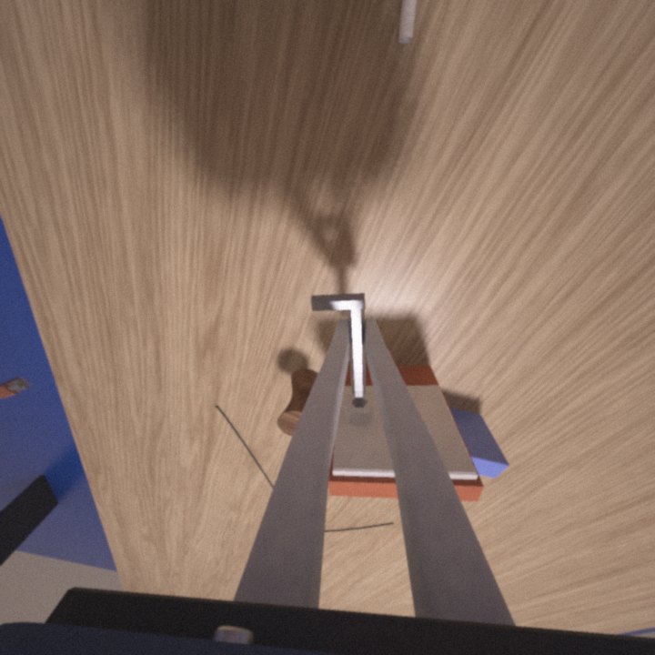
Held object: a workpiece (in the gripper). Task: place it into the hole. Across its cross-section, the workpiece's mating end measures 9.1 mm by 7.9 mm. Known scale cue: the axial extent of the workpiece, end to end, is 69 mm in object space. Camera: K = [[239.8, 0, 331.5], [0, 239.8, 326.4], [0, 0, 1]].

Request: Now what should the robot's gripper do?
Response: It's lined up and straight, so slide it straight in.
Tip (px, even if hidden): (358, 392)
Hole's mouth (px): (358, 401)
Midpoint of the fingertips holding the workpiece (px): (356, 330)
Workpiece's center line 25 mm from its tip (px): (357, 362)
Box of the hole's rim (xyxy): [351, 396, 366, 406]
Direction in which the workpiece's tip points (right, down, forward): [0.08, 0.87, 0.50]
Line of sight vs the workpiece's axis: 45°
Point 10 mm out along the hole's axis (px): (358, 390)
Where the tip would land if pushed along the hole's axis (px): (359, 402)
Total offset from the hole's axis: 0.3 mm
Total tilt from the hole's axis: 0°
